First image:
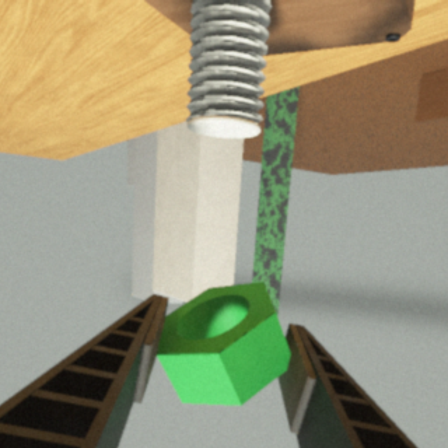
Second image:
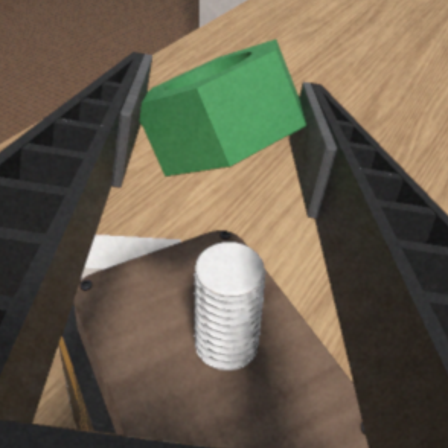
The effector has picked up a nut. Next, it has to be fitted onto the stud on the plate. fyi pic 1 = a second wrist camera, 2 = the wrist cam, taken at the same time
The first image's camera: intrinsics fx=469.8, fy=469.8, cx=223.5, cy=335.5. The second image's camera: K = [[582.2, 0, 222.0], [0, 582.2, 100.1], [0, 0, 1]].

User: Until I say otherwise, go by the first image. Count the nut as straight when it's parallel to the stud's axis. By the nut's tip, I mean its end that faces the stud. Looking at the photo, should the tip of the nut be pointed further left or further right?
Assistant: It should be pointed further right.
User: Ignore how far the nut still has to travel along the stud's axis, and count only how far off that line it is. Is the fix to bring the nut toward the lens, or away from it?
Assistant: Away from the lens, 7.2 mm.
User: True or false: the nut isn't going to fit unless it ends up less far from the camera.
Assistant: False
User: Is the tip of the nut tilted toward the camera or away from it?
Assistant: toward
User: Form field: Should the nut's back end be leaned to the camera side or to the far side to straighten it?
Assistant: The back end should be leaned 20° to the camera side.
